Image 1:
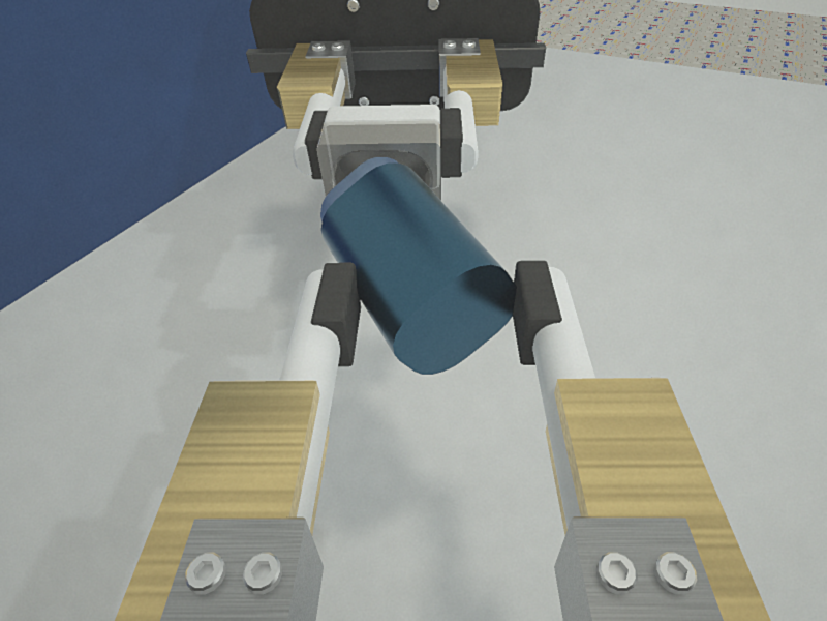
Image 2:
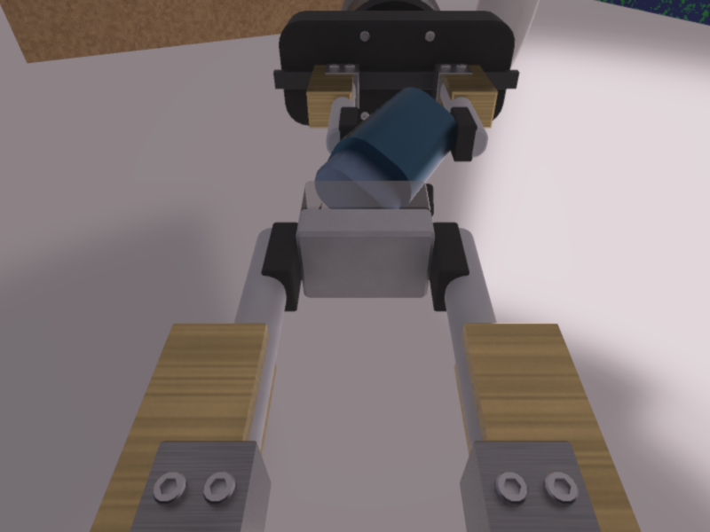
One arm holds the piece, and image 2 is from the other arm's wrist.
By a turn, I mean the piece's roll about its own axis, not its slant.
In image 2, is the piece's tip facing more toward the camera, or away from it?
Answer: Toward
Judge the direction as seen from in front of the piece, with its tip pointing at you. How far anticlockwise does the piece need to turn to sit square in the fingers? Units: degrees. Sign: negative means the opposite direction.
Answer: 28
